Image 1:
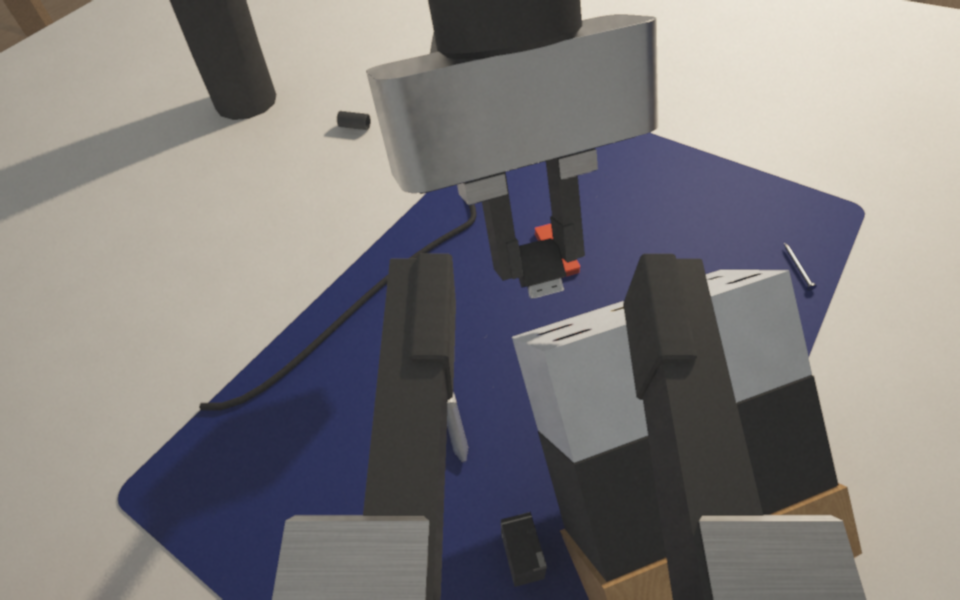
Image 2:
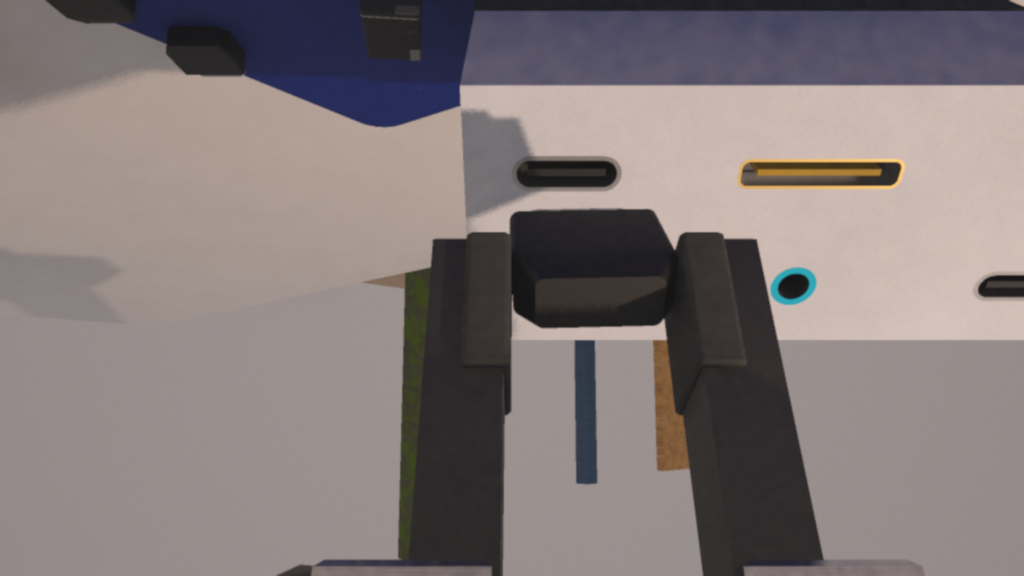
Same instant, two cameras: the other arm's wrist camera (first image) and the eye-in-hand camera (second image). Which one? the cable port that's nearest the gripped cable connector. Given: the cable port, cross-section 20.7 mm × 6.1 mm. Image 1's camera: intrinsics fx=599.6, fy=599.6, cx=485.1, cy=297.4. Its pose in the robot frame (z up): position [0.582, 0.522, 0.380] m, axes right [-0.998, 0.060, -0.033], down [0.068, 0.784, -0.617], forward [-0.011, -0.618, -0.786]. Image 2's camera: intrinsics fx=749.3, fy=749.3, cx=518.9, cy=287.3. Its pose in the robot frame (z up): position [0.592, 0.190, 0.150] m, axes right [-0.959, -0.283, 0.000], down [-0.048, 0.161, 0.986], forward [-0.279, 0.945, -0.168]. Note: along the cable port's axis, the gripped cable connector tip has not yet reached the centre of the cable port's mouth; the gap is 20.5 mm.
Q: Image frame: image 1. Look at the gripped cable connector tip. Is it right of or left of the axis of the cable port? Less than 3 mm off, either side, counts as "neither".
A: neither

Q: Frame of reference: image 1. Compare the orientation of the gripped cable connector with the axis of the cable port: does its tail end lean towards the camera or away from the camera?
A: away

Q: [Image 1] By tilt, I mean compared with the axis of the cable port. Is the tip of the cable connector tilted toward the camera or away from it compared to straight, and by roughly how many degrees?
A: Toward the camera, 6°
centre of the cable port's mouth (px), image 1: [555, 329]
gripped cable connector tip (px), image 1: [547, 294]
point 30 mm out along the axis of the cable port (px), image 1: [541, 278]
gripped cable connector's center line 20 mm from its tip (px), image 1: [538, 260]
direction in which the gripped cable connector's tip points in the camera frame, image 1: [0.25, 0.97, 0.01]
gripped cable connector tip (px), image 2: [577, 221]
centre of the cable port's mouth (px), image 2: [566, 174]
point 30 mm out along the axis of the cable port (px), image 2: [576, 248]
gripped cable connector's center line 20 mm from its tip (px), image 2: [591, 271]
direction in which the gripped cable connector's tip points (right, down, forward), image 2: [-0.04, -0.47, 0.88]
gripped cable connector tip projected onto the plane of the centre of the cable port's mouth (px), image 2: [571, 174]
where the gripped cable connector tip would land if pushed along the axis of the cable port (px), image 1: [556, 329]

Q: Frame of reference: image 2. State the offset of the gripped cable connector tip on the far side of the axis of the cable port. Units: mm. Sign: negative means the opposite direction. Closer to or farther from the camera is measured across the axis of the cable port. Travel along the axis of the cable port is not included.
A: 0
